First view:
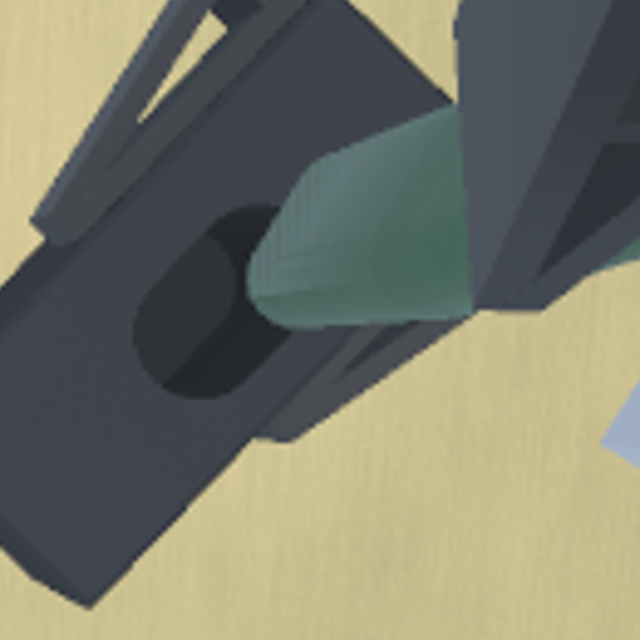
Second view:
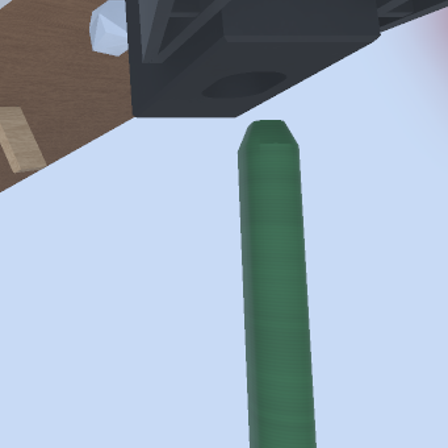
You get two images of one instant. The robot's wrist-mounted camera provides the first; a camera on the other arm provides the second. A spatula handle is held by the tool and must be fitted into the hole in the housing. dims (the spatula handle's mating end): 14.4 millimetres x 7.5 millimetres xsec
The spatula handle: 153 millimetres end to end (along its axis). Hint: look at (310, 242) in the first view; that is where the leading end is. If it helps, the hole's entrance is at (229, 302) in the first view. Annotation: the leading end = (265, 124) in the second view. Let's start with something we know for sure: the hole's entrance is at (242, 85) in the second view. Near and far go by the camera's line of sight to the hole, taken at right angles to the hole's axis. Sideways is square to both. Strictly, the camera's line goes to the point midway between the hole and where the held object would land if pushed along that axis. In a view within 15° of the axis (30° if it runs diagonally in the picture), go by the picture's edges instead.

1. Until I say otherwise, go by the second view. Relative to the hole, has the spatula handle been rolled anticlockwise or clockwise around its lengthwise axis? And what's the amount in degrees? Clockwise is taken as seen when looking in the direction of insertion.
anticlockwise, 12°

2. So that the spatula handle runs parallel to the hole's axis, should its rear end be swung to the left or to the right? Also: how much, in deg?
right, 3°

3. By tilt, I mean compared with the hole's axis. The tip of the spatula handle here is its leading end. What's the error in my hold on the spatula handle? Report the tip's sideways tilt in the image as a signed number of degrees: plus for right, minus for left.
3°

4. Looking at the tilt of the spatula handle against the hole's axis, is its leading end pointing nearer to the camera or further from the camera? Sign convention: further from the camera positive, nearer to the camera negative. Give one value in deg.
-1

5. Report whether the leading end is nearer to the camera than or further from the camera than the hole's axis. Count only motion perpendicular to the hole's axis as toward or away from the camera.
nearer

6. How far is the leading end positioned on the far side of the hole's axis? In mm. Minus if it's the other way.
-6
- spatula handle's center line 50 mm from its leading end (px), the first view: (456, 208)
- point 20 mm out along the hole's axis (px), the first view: (284, 295)
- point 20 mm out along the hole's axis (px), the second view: (254, 206)
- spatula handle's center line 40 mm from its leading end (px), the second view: (278, 395)
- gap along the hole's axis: 8 mm
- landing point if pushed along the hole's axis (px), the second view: (260, 75)
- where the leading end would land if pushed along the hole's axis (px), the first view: (287, 246)
